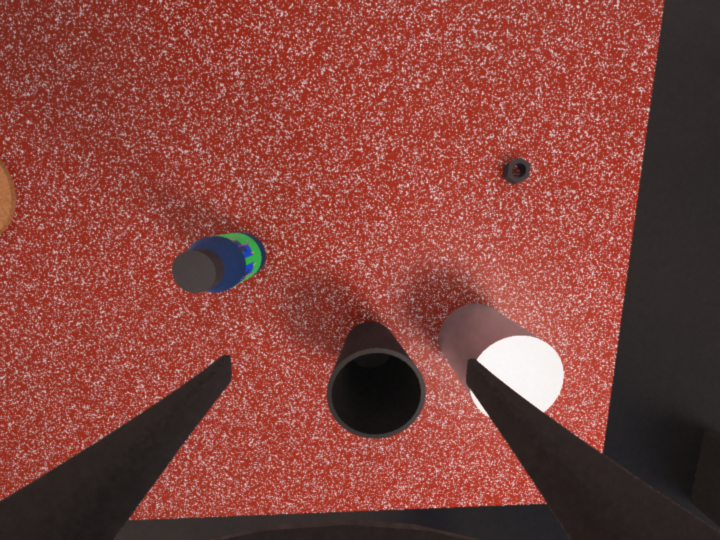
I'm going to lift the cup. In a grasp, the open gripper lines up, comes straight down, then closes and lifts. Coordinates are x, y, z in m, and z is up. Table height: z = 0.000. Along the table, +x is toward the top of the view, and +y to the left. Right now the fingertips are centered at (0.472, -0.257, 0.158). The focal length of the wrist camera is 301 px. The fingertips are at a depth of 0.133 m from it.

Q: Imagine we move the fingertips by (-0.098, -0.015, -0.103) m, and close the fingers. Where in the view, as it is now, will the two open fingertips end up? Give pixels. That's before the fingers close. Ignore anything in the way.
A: (308, 414) and (432, 415)

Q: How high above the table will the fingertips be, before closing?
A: 0.055 m

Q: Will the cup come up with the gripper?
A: No.

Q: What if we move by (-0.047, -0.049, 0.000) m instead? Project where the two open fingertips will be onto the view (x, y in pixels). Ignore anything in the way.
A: (344, 459) and (562, 461)

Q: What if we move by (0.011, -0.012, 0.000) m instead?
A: (257, 342) and (495, 346)

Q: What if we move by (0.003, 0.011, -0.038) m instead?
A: (239, 328) and (423, 331)

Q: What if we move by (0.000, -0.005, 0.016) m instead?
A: (229, 387) and (494, 390)
